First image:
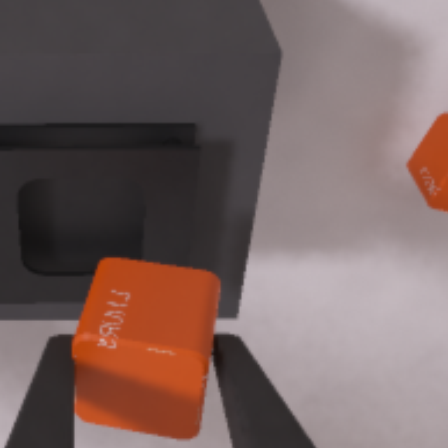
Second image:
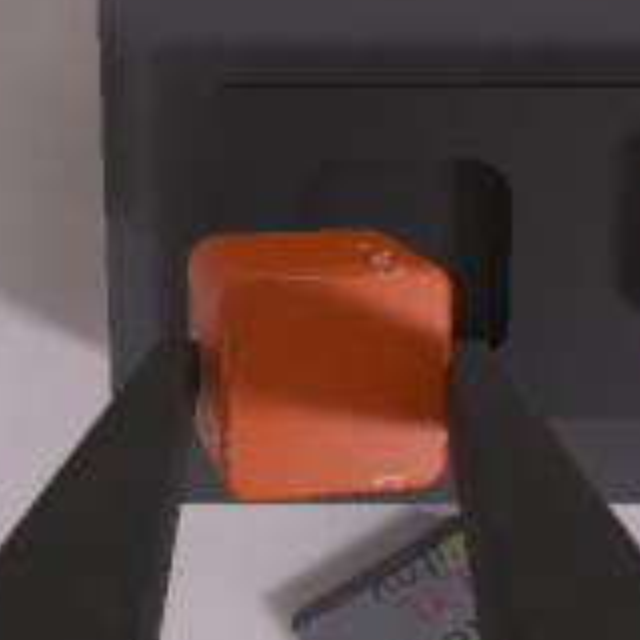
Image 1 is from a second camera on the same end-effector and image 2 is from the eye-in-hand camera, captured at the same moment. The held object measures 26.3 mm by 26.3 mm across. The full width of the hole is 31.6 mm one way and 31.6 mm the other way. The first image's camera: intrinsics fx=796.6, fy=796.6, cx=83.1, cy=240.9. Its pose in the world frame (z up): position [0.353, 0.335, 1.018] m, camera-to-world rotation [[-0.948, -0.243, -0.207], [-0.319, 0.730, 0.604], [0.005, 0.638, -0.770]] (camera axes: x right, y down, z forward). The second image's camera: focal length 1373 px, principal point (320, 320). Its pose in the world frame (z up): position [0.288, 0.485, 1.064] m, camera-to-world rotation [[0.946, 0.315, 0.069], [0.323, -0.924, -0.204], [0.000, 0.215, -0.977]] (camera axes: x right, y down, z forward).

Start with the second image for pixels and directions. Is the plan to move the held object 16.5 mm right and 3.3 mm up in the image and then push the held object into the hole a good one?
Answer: No. Swing the held object's back end 13 deg left, pivoting on its leading end. Then make that move, and push it straight in.
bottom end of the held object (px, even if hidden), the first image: (156, 306)
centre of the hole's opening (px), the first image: (81, 229)
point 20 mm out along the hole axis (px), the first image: (81, 282)
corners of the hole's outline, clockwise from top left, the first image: (15, 178), (146, 177), (141, 275), (22, 276)
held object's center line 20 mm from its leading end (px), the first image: (141, 373)
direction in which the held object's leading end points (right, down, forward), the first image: [0.23, -0.61, 0.76]
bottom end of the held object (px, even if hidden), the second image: (291, 332)
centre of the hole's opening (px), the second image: (405, 263)
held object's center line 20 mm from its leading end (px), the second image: (328, 373)
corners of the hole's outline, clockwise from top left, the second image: (299, 158), (513, 158), (507, 366), (300, 366)
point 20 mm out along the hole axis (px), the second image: (414, 289)
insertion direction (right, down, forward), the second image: [0.00, -0.22, 0.98]
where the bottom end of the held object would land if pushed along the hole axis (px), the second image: (295, 285)
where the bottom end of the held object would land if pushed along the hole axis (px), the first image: (147, 218)
